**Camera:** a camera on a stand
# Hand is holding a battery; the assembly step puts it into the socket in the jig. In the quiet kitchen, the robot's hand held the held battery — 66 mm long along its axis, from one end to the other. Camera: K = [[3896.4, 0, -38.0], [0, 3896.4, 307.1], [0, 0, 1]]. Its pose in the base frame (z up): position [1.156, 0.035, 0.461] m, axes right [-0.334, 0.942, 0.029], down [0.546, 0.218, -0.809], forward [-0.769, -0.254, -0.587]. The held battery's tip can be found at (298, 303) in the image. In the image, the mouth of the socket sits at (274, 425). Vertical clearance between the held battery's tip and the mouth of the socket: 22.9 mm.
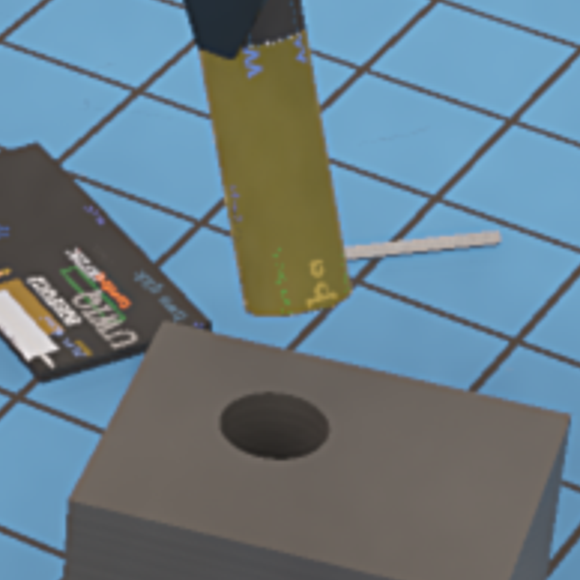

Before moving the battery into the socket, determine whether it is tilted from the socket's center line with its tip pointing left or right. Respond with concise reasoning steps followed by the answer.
Tip at (298, 303)
30 mm back along its center line: (268, 130)
If it were straight, that would be at (313, 154)
The difference has a component of 47.6 px left
At about 6.08 px/mm, that's 47.6 / 6.08 = 7.8 mm
Its top leans asin(7.8 / 30) = 15° that way, so its tip points right
Answer: Right
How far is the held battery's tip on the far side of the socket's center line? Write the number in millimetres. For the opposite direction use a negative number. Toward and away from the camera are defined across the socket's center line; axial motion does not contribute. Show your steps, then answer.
Tip at (298, 303), socket at (274, 425)
Gap along the axis ≈ 22.9 mm
Pushed straight in, it lands at (288, 411)
Its miss has a component of 15.8 px farther from the camera
Scale that way ≈ 3.54 px/mm
Offset = 15.8 / 3.54 = 4.5 mm
Answer: 4.5
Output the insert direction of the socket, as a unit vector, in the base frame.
[0.00, 0.00, -1.00]
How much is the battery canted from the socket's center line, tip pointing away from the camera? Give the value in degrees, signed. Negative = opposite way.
-21
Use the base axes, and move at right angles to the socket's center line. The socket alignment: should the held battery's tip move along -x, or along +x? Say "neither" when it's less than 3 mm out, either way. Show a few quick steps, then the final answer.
Move right ≈ -2.1 mm, along [-0.21, 0.98, 0.00]
Move farther from the camera ≈ -4.5 mm, along [-0.98, -0.21, 0.00]
x: -2.1 × -0.21 + -4.5 × -0.98 = 4.9 mm
Answer: +x
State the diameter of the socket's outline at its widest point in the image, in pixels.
111
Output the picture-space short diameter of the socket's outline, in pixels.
67
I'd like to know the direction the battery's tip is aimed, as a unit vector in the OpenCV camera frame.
[0.19, 0.96, 0.22]
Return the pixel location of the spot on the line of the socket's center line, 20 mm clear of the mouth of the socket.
(283, 331)
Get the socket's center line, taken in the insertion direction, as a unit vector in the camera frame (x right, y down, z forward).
[-0.03, 0.81, 0.59]
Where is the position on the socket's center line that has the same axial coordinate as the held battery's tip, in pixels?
(284, 317)
